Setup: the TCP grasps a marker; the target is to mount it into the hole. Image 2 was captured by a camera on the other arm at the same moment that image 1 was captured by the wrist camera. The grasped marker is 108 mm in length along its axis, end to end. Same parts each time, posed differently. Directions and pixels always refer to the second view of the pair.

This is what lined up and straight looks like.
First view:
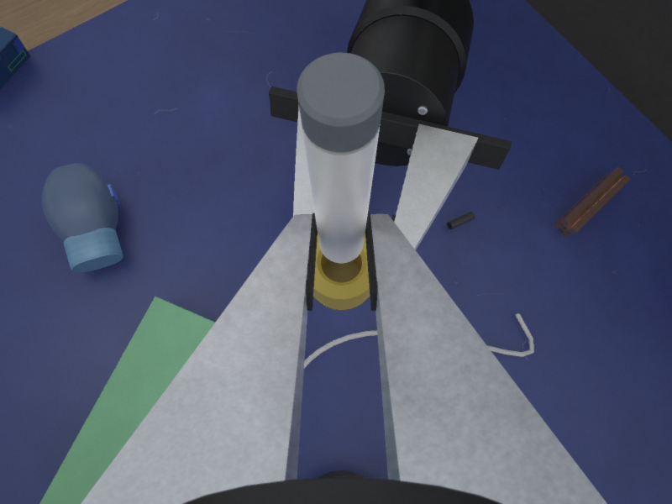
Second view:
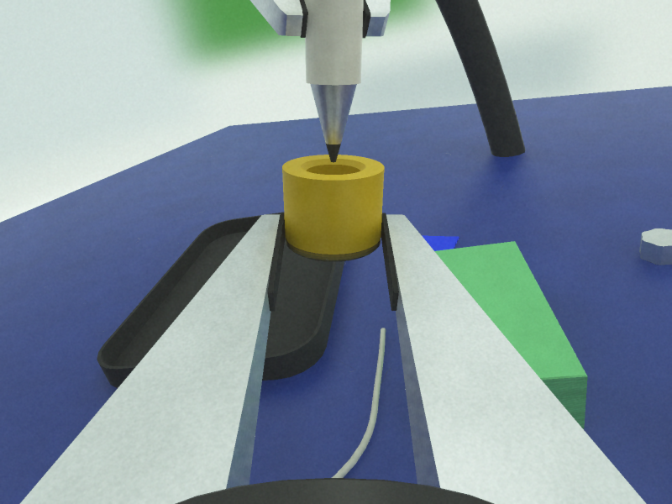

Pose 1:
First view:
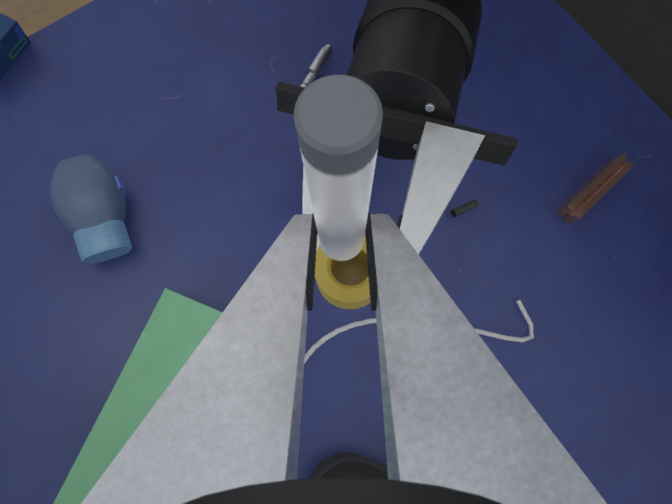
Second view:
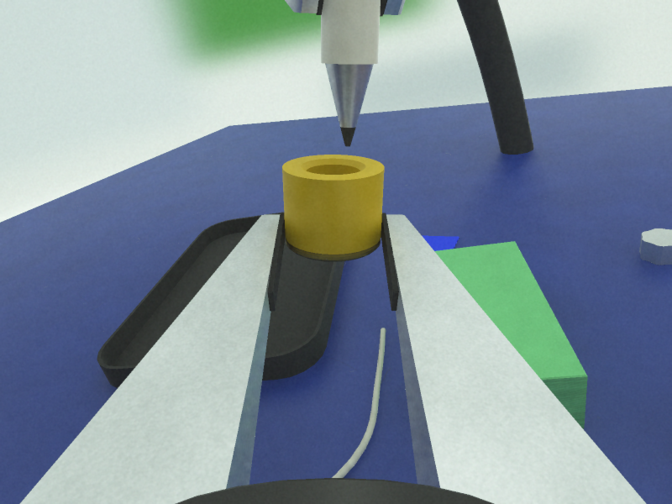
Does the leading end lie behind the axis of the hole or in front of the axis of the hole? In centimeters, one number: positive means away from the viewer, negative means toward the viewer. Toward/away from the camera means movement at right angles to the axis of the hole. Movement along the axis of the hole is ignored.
-0.20

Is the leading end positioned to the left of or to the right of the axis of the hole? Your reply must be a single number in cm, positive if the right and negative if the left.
0.43

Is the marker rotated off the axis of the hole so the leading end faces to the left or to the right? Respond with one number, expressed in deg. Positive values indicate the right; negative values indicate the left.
-0.2

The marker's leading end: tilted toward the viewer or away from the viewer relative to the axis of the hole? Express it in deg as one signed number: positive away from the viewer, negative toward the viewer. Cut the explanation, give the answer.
-0.6
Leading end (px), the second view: [347, 146]
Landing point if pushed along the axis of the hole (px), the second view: [347, 167]

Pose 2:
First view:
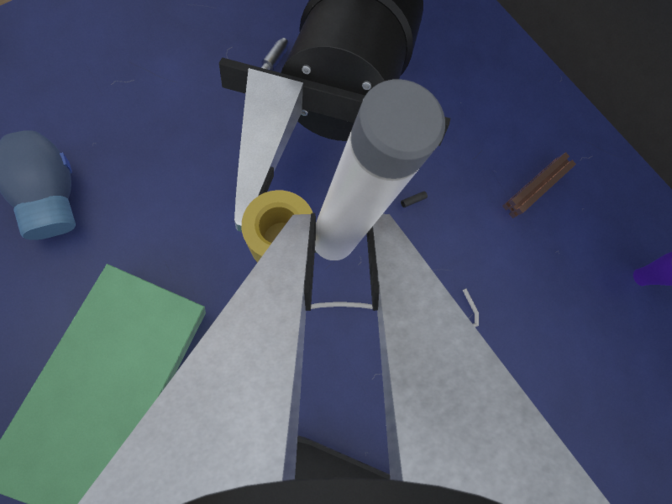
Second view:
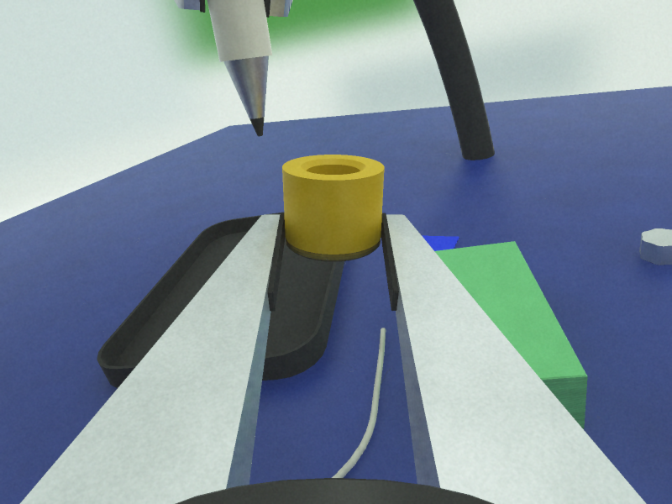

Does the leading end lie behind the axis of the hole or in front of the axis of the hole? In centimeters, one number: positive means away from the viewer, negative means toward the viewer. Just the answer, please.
1.08

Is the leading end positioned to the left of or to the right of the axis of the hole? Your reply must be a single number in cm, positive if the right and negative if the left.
-2.25

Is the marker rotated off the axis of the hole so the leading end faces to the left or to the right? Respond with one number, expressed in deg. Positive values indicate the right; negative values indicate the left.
6.8

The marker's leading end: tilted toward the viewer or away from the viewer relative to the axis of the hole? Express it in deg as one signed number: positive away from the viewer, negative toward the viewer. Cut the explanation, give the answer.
-1.8
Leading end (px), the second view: [260, 135]
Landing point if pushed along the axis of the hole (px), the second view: [261, 158]

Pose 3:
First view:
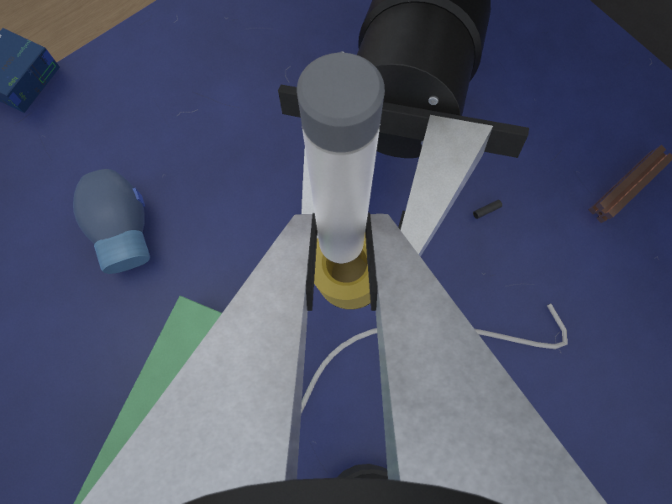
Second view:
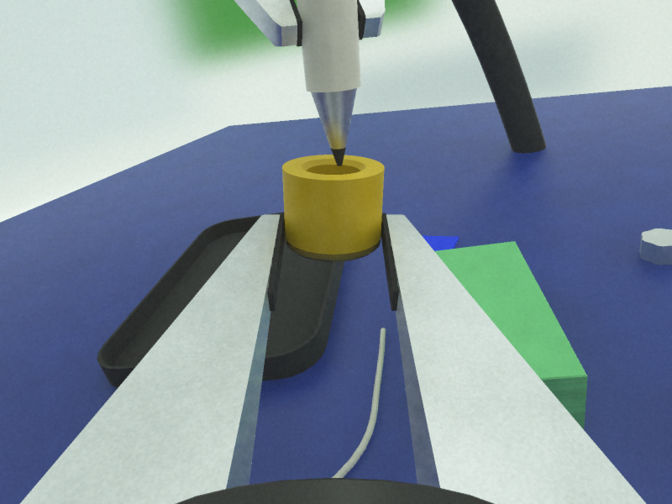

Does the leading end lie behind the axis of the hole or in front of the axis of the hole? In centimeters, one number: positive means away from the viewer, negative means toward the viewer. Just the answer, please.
0.01

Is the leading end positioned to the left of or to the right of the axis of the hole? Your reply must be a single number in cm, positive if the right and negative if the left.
0.20

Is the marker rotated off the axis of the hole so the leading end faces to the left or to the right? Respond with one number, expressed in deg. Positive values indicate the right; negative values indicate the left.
4.8

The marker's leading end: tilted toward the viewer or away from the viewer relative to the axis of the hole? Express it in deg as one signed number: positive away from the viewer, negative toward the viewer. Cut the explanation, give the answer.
3.0
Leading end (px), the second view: [339, 165]
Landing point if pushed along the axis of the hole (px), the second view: [339, 166]

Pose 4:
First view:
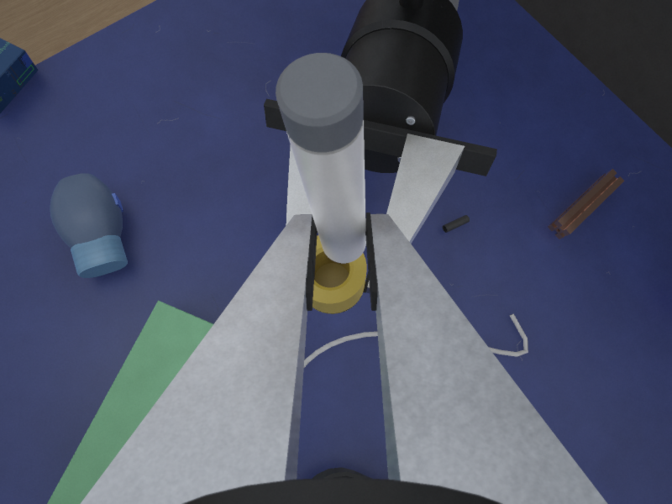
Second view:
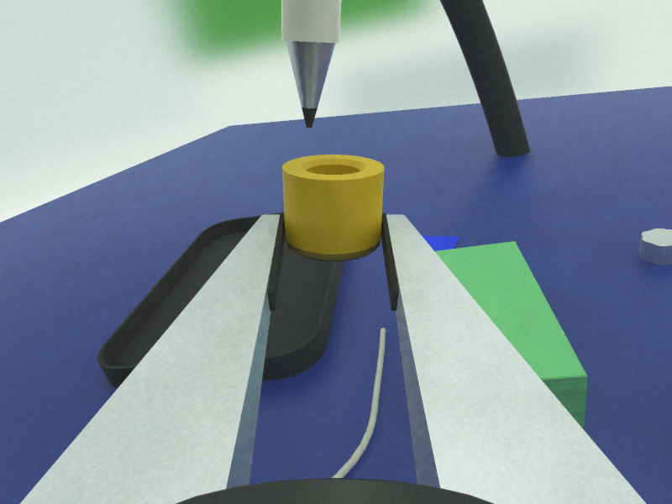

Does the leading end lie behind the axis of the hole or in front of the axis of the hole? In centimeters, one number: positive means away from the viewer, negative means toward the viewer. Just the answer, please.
-0.13

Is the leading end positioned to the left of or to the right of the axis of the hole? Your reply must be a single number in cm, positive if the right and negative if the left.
-0.72

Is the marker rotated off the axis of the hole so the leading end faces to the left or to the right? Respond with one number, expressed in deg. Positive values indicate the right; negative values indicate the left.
-2.2

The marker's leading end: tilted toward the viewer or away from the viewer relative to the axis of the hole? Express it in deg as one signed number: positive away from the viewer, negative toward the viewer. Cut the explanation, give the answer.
-0.5
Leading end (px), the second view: [309, 127]
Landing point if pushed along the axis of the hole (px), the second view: [309, 167]
